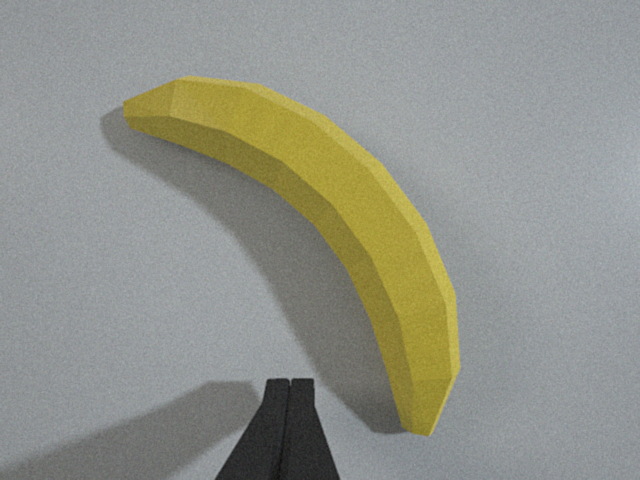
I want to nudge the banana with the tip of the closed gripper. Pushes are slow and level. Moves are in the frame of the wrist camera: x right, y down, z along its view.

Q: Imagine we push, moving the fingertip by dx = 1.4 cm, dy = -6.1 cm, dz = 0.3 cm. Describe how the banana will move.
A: It slides, and turns counterclockwise by about 20° (seen from above).

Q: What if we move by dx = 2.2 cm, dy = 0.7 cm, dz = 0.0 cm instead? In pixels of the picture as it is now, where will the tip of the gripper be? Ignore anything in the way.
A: (371, 420)

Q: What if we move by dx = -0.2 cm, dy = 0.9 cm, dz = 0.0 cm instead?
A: (284, 428)
